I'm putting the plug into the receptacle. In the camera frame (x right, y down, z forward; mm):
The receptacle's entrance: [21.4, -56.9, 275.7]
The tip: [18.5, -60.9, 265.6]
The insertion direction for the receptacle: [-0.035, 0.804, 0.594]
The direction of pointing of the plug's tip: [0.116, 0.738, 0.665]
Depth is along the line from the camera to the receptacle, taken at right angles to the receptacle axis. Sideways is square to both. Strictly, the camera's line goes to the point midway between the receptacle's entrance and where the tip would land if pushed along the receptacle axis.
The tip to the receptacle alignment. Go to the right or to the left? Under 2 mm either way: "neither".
right
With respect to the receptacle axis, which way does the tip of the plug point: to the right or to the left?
right
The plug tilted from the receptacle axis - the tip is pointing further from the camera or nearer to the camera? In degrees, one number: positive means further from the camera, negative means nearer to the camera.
6
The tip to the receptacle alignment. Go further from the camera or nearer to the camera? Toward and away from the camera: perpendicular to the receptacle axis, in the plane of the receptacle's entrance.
further
